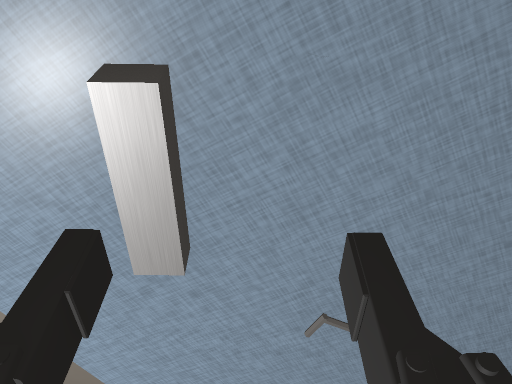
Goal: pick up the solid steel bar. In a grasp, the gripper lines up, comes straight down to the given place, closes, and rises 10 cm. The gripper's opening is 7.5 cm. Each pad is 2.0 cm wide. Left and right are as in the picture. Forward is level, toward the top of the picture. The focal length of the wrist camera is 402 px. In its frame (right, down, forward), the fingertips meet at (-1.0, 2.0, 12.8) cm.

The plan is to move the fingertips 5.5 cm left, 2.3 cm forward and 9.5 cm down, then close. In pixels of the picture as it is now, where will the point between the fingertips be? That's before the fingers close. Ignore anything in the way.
(122, 77)

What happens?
It swings in the fingers, since they grip too far from its center of mass.

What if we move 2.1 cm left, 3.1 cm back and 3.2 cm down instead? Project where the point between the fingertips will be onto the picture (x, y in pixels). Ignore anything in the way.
(185, 253)

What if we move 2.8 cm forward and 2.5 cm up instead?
(211, 245)
